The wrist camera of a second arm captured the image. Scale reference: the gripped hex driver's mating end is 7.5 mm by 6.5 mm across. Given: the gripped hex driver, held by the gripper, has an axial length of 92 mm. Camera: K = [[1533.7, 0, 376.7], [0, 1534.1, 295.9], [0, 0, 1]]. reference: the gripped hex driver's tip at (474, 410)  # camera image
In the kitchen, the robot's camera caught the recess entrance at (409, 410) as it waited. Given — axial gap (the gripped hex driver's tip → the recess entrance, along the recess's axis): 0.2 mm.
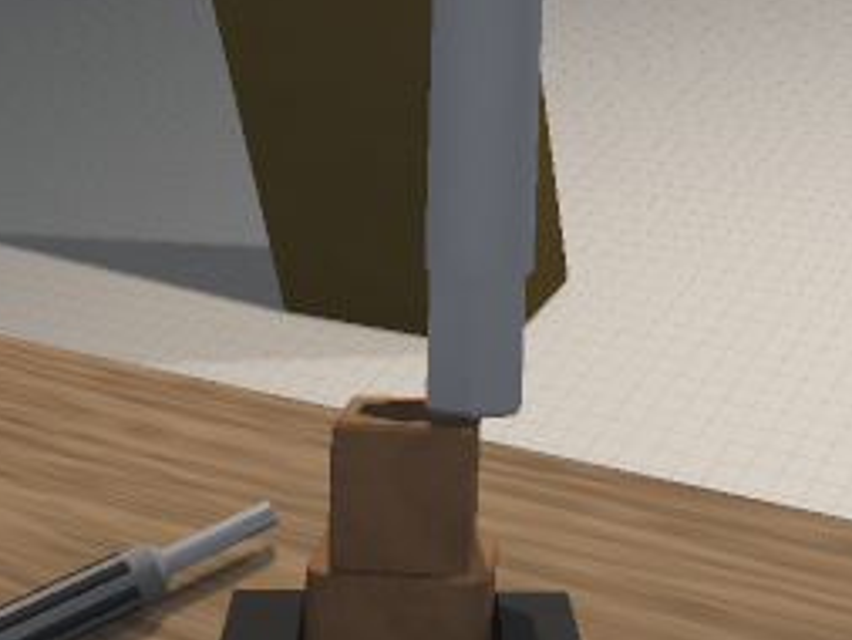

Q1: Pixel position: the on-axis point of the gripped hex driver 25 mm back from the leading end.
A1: (486, 51)

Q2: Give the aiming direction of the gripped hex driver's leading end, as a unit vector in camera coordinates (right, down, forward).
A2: [-0.03, 0.99, 0.11]

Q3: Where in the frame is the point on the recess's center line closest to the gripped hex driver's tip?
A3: (409, 408)

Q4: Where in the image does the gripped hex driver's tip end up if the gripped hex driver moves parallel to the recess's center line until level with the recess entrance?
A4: (474, 413)

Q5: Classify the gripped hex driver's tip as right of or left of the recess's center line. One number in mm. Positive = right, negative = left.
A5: 4.6

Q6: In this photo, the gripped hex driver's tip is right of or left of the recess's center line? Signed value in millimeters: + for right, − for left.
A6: 4.6
